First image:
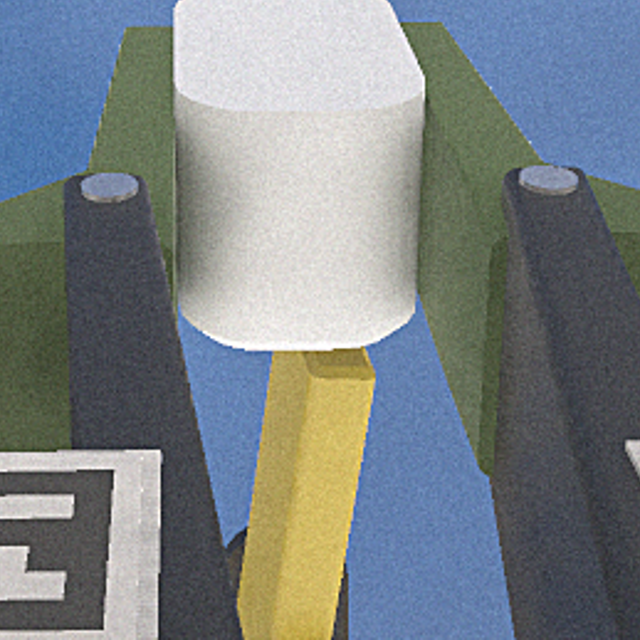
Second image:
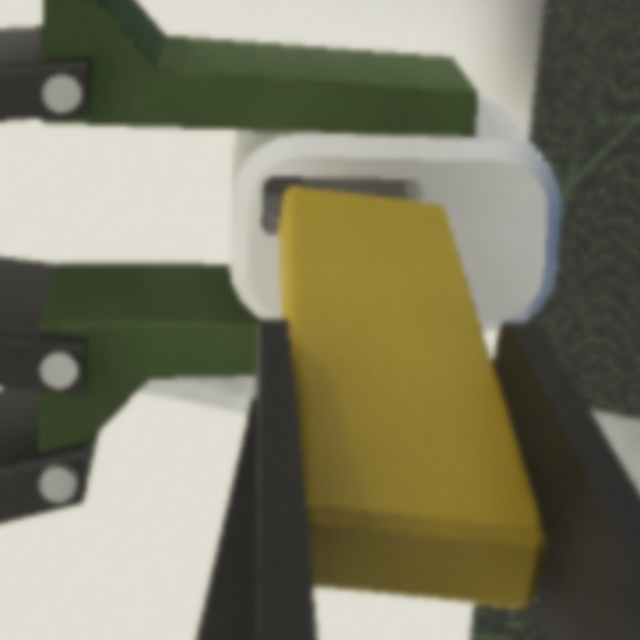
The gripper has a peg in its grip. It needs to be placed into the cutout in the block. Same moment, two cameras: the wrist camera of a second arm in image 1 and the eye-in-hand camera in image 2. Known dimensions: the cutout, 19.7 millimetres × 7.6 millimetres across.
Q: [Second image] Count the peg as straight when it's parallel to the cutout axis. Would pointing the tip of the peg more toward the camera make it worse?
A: Yes

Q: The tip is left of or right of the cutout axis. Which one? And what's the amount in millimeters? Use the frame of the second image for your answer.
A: Right, 2 mm

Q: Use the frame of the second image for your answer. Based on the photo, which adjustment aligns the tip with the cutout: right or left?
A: Left

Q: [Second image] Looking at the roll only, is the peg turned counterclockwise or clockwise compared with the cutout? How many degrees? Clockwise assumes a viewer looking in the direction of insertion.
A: Clockwise, 5.8°

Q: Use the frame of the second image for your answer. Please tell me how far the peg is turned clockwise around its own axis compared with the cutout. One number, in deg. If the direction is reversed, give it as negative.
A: 5.8

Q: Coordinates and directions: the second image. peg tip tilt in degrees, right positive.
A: 2.3

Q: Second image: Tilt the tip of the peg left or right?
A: Left

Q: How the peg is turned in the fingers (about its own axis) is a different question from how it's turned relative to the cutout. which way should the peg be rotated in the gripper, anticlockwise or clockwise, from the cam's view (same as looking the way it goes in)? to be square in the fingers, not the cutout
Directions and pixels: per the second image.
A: anticlockwise

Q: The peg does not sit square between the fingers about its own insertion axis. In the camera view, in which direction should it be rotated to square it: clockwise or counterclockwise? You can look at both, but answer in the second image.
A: Counterclockwise

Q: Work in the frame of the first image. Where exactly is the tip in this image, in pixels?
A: (327, 323)

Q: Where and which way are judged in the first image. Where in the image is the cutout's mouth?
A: (329, 293)

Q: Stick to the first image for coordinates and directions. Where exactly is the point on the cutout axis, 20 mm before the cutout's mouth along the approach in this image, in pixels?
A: (326, 449)

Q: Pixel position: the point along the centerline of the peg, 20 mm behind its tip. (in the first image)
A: (304, 476)

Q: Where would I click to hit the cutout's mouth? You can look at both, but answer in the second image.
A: (342, 207)

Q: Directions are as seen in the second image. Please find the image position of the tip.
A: (361, 220)

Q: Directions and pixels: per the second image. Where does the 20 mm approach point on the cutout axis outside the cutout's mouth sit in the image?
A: (355, 264)

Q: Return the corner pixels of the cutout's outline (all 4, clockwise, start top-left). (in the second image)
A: (262, 175), (423, 179), (420, 239), (260, 235)

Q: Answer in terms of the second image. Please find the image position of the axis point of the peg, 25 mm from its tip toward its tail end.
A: (379, 326)

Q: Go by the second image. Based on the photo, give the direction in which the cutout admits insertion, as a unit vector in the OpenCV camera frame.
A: [-0.04, -0.15, 0.99]

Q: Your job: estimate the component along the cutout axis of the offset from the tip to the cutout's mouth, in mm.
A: 5 mm

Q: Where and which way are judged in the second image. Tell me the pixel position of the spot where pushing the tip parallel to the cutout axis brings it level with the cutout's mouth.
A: (358, 207)

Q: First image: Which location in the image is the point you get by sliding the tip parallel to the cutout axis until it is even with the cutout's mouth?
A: (328, 284)
